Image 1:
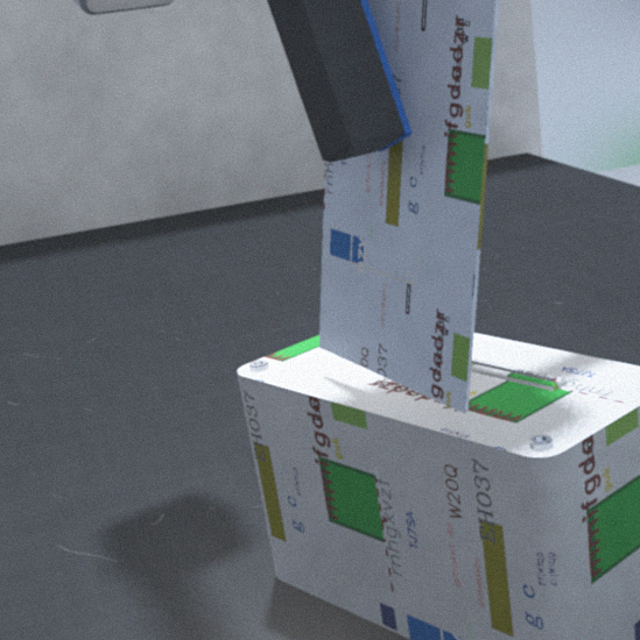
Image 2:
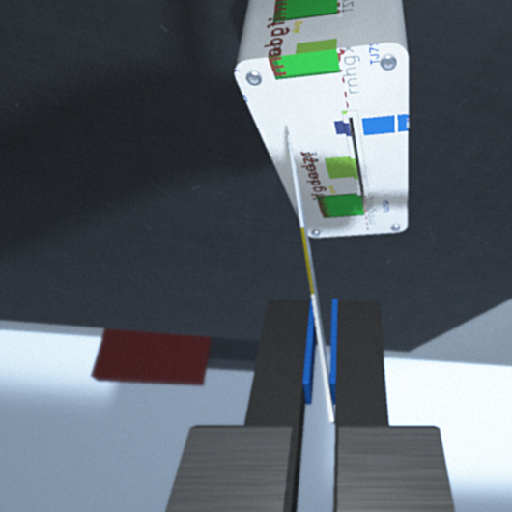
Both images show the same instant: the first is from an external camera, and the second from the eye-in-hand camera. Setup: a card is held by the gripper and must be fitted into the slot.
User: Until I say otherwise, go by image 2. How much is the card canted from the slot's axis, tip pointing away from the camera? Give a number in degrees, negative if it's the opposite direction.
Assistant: -3
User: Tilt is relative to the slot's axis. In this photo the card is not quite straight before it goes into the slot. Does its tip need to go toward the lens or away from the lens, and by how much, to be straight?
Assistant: Away from the lens, 3°
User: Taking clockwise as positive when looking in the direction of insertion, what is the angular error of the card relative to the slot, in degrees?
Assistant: 8°
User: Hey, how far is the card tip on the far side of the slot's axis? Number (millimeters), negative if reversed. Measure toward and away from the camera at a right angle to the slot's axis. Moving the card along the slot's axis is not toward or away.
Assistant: 3.9
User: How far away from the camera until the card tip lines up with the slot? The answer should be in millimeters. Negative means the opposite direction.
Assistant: -3.9
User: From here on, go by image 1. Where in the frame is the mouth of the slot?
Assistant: [463, 360]
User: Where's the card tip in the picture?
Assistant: [388, 378]
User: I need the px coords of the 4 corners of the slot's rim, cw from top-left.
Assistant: [384, 343], [388, 341], [552, 378], [548, 380]
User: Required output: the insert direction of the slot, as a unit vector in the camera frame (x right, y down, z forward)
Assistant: [0.09, 0.92, 0.39]
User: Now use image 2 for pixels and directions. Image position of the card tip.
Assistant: [297, 183]
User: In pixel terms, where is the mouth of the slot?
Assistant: [359, 171]
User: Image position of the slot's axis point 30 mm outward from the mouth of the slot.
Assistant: [360, 240]
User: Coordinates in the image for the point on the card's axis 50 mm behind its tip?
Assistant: [316, 307]
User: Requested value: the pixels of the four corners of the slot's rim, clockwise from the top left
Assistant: [348, 119], [352, 119], [366, 209], [363, 209]
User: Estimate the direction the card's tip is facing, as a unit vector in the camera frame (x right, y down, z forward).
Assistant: [-0.18, -0.90, 0.41]
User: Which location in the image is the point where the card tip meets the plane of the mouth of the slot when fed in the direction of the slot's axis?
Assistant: [298, 175]
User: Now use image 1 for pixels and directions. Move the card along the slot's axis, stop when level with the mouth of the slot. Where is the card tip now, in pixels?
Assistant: [390, 393]
